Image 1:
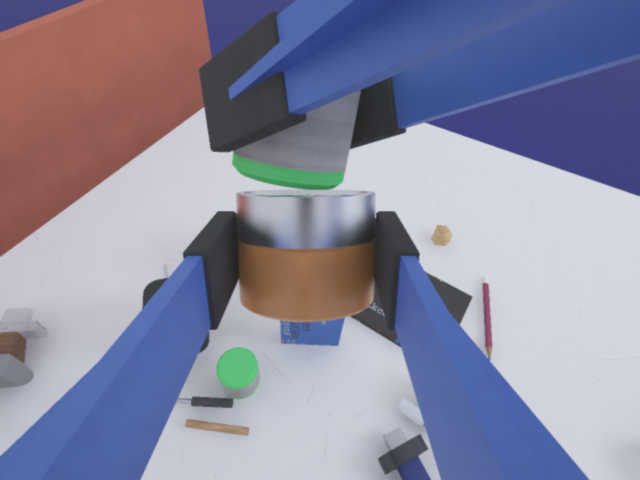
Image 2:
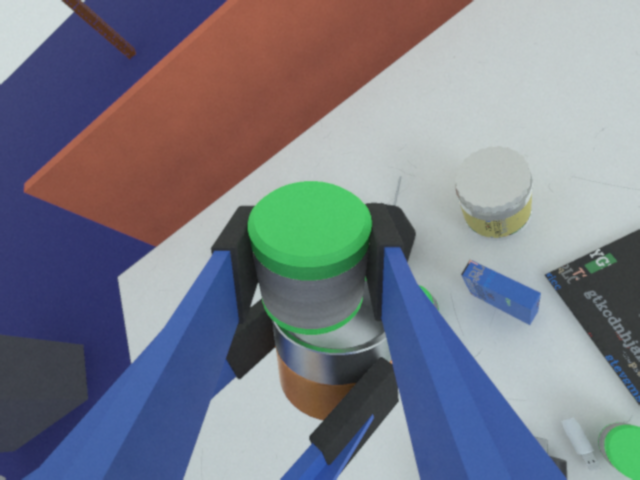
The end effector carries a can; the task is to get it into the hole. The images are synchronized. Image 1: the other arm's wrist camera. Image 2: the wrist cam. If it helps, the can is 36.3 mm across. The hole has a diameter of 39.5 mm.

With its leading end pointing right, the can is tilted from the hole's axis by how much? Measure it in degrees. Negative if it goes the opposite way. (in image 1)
-9.2
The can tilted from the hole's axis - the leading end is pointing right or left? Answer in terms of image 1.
left
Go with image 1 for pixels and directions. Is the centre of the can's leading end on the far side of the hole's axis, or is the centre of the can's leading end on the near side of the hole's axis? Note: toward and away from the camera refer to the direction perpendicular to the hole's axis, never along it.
near side
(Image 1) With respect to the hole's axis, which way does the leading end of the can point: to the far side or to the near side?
far side
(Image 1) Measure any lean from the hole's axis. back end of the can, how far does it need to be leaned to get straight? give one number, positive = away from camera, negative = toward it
+9.5°
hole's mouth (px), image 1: (306, 191)
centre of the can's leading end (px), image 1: (287, 177)
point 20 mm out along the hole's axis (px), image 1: (306, 132)
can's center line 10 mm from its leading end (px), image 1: (292, 146)
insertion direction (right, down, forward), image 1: [0.00, 0.99, 0.17]
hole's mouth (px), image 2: (335, 303)
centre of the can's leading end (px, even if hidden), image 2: (312, 293)
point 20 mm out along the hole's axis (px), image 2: (336, 259)
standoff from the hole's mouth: 5.0 mm
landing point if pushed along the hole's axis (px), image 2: (313, 303)
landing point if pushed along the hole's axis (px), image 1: (288, 192)
